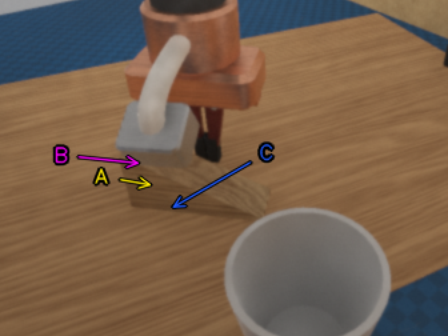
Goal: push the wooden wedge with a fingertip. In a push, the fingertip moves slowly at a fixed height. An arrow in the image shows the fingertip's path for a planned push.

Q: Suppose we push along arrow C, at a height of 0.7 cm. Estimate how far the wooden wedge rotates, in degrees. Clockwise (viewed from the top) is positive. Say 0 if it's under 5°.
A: 37
